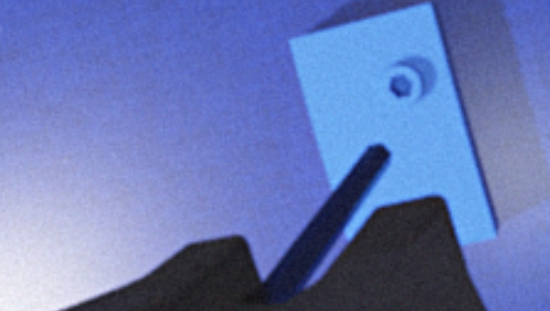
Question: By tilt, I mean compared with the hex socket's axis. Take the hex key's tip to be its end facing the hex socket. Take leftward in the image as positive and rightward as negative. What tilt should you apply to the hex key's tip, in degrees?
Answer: 8°

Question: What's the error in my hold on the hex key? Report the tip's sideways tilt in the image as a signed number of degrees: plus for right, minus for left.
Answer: 8°

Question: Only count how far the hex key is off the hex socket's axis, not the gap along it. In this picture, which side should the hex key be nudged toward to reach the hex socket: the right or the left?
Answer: It should be nudged toward the left.

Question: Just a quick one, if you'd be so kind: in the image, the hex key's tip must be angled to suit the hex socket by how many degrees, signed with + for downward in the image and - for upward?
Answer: +15°

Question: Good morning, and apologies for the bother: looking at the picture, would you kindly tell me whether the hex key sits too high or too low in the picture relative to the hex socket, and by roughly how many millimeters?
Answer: Too low, by 7.8 mm

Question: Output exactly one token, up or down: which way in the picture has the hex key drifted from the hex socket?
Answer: down
